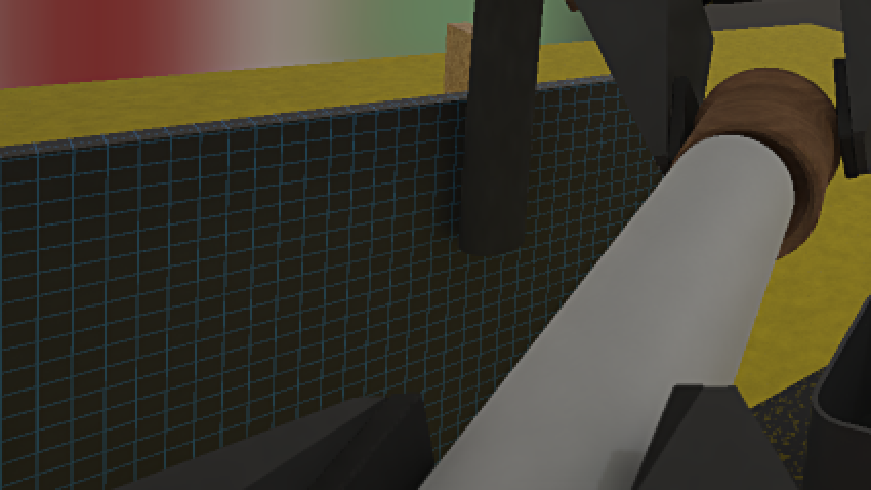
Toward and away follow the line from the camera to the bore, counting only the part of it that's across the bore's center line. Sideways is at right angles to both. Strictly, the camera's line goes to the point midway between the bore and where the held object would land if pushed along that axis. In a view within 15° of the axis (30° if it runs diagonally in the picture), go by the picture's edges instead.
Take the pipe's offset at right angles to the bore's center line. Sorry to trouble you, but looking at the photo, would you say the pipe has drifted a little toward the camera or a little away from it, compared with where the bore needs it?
toward
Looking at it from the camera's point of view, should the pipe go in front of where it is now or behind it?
behind
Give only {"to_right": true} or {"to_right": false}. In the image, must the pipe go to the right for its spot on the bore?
{"to_right": true}
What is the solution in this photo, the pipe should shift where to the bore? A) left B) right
B
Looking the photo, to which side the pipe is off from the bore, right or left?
Left
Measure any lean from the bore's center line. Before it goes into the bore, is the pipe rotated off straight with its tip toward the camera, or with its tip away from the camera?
It's rotated with its tip away from the camera.
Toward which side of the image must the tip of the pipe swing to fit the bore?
Left
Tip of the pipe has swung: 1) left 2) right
2
